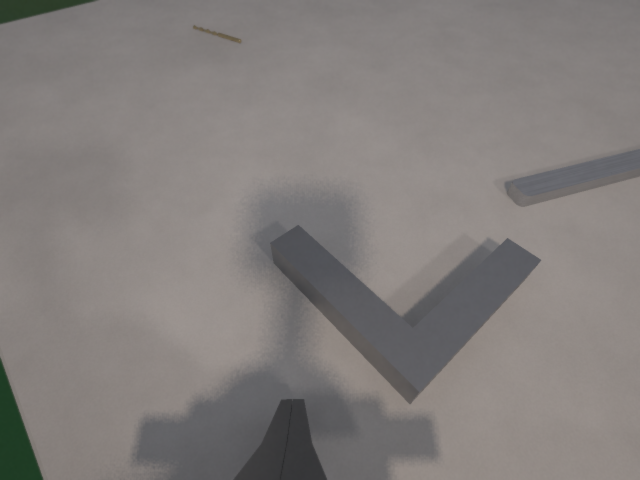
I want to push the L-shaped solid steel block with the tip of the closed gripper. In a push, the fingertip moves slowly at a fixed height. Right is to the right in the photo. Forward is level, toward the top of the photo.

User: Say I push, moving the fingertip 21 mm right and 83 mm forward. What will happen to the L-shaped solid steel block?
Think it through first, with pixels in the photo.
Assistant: The push goes from (292, 405) to (340, 235).
In the photo, it goes mostly up.
The center of mass is at (403, 303).
The push's line passes left of the center of mass.
Pushing up, left of the center of mass, turns it clockwise.
Answer: It slides, and turns clockwise by about 30° (seen from above).

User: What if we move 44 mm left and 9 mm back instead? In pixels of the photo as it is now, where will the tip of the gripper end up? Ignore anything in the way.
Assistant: (170, 431)

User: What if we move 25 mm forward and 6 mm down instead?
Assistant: (296, 347)

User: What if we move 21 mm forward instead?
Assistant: (295, 351)
